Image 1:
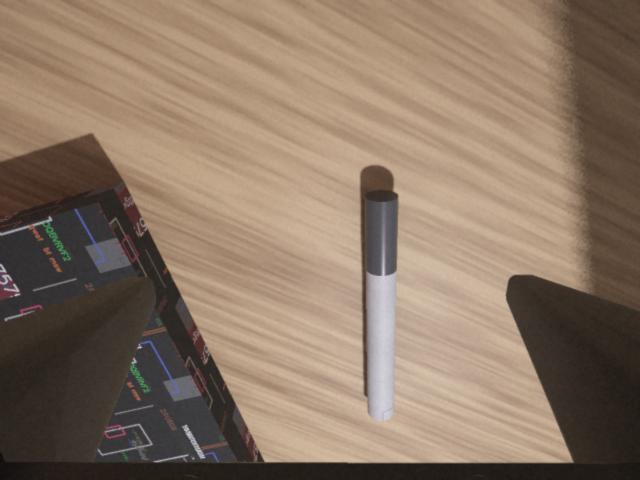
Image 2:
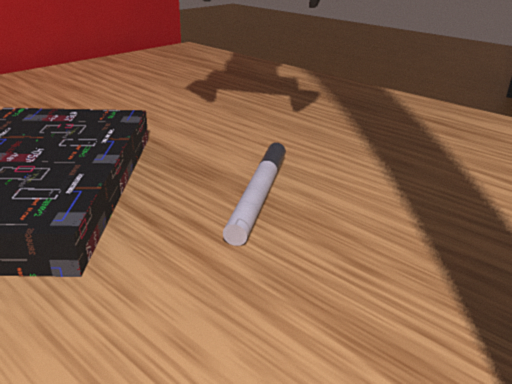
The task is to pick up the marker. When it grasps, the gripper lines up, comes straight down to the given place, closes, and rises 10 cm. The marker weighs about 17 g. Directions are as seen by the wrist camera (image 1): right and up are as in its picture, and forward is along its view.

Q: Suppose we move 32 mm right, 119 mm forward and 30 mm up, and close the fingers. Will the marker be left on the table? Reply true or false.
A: false

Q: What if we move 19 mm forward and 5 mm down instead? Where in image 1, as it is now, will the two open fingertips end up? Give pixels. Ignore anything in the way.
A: (177, 301) and (480, 300)

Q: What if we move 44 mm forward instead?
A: (200, 275) and (454, 274)

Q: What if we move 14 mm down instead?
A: (154, 348) and (506, 346)

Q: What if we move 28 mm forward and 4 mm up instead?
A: (187, 267) and (469, 265)

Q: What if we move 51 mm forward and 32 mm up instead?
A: (205, 180) and (448, 178)

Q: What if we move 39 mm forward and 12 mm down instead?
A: (196, 313) and (458, 312)

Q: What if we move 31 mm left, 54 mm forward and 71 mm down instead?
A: (119, 473) and (356, 474)

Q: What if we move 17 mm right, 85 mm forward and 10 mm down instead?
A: (264, 293) and (465, 291)
